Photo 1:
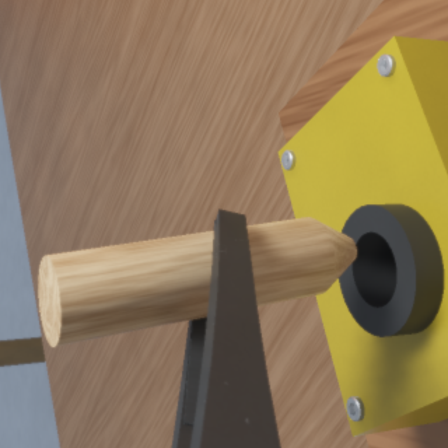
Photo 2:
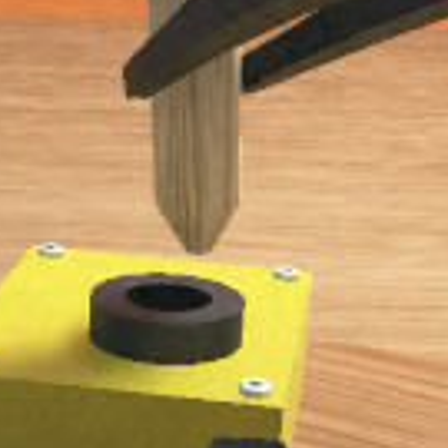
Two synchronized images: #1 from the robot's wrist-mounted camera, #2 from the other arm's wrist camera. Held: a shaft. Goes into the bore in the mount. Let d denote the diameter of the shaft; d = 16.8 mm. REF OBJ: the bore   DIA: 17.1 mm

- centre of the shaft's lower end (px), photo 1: (350, 249)
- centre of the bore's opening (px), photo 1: (373, 269)
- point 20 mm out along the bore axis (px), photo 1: (302, 273)
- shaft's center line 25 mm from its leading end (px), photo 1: (254, 265)
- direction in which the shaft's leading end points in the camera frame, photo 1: [0.89, -0.01, 0.45]
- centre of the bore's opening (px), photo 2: (167, 297)
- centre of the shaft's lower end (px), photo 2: (198, 250)
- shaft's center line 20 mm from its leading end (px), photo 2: (196, 150)
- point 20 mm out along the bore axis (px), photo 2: (173, 196)
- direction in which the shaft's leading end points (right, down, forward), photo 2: [0.04, 0.91, 0.41]
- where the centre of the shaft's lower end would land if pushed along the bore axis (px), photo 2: (196, 294)
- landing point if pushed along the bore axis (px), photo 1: (381, 247)

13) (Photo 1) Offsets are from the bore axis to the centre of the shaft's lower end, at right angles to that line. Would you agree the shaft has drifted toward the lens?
Yes

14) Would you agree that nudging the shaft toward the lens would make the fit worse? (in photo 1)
Yes

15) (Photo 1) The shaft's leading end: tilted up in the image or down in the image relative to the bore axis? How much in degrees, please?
up, 6°

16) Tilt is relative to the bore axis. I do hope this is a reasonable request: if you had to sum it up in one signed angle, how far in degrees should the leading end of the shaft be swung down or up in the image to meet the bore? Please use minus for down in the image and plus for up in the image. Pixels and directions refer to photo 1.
-6°

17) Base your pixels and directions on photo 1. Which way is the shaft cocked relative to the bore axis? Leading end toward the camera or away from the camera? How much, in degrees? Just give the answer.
toward, 2°
